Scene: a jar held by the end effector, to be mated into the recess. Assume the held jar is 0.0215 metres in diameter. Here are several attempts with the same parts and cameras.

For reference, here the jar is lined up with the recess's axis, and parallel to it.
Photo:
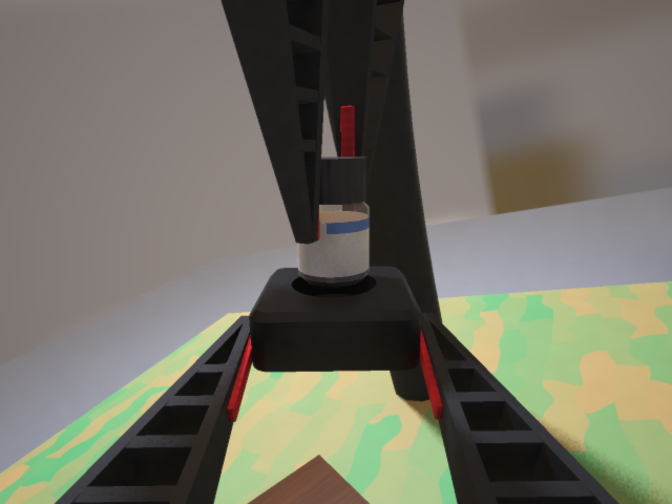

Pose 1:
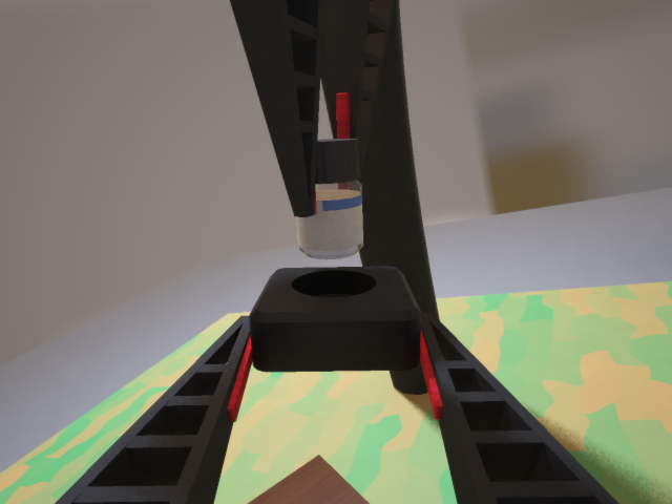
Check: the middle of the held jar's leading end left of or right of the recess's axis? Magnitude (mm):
0.6 mm left
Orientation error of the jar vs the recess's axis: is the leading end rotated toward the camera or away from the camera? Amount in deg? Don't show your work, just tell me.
2.6° away
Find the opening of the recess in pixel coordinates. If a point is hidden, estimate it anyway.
(334, 282)

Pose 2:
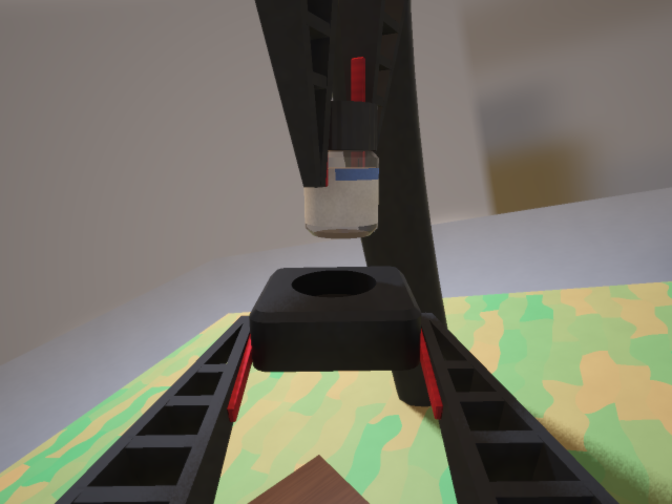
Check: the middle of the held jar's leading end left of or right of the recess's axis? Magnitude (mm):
2.6 mm right
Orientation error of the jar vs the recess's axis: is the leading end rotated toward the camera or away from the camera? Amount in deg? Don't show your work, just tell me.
2.2° toward
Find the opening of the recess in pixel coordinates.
(334, 282)
